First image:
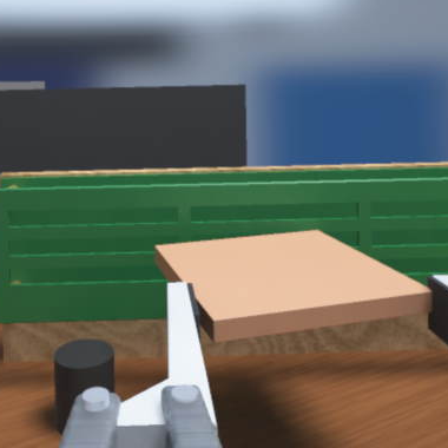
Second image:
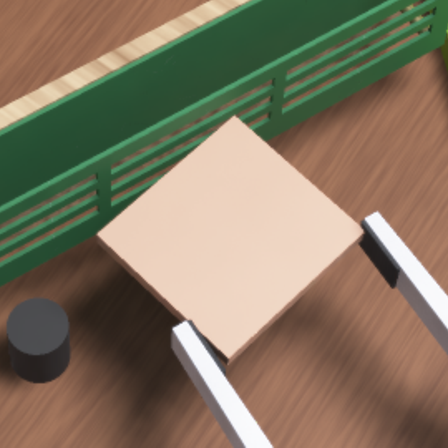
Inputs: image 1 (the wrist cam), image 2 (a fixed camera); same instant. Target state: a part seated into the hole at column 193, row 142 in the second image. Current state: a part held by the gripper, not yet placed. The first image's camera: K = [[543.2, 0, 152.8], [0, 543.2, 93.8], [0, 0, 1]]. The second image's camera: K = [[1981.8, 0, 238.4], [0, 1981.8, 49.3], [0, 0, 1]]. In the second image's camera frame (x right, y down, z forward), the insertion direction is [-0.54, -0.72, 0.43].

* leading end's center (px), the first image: (239, 245)
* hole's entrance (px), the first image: (275, 241)
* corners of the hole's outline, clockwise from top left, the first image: (191, 235), (358, 230), (359, 247), (191, 251)
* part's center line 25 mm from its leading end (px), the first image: (268, 268)
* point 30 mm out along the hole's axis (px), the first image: (297, 267)
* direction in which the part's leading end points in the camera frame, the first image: [-0.24, -0.03, 0.97]
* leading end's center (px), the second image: (166, 177)
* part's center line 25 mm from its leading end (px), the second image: (219, 225)
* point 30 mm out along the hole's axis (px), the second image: (241, 208)
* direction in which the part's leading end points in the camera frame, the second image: [-0.71, -0.62, 0.33]
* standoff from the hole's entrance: 7.3 mm
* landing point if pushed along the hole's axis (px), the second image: (154, 161)
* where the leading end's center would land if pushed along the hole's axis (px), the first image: (235, 239)
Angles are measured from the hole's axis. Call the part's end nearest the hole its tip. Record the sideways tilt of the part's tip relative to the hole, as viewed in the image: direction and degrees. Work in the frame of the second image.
Left, 12°
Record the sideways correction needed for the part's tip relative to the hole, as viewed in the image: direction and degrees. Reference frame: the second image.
Right, 12°
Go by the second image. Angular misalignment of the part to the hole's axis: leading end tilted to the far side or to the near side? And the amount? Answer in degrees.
near side, 5°
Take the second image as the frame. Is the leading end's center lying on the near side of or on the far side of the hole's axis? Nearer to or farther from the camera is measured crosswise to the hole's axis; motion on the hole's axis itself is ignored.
near side
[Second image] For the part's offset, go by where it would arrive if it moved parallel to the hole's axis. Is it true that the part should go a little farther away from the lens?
Yes
